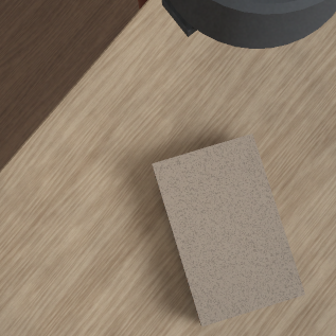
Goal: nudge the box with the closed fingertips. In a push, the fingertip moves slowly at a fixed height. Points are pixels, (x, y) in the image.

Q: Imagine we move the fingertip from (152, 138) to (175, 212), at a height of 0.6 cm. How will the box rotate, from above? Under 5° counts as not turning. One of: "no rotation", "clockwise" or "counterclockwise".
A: counterclockwise
